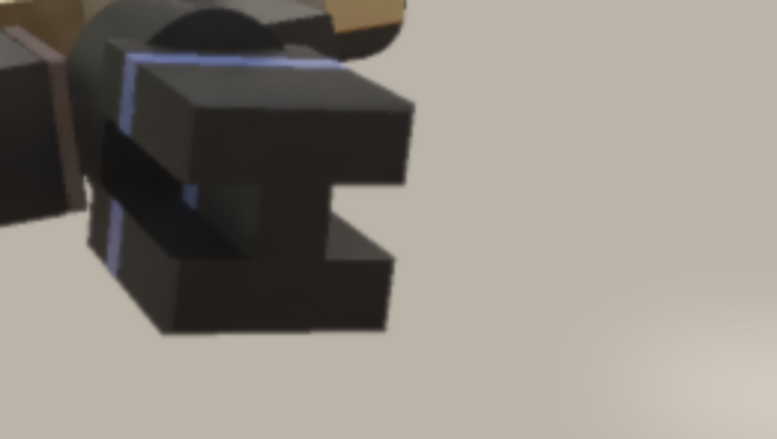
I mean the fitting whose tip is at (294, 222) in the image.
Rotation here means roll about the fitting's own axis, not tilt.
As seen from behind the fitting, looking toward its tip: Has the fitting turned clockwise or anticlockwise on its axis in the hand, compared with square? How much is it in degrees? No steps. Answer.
anticlockwise, 12 deg

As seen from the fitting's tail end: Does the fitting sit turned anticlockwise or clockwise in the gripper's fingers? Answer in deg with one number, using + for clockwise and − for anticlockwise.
-12

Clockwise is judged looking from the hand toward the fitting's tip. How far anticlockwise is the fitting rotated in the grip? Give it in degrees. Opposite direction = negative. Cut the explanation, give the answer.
12

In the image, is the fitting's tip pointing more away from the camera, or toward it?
toward

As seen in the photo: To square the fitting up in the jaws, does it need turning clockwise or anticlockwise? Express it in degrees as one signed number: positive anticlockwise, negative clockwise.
12
